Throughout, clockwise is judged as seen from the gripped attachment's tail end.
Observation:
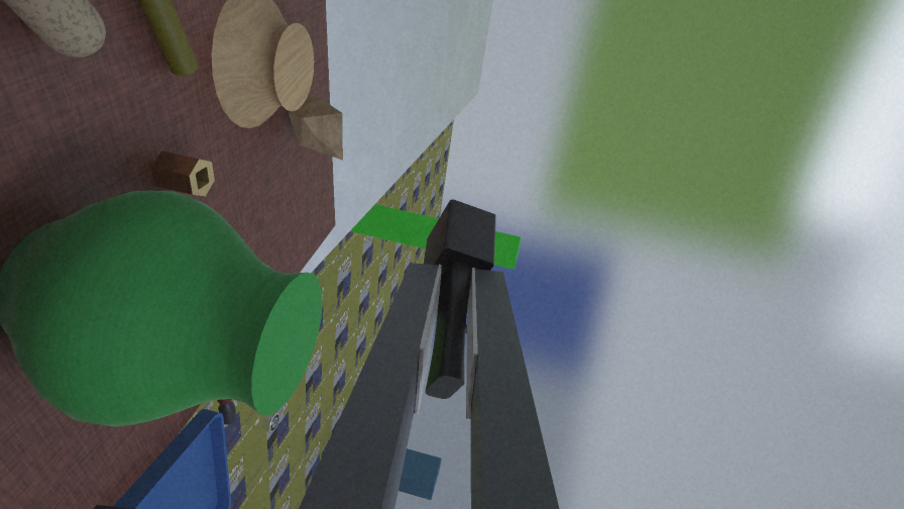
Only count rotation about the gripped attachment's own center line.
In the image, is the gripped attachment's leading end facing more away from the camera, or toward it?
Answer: Away

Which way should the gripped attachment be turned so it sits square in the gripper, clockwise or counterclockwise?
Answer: Counterclockwise
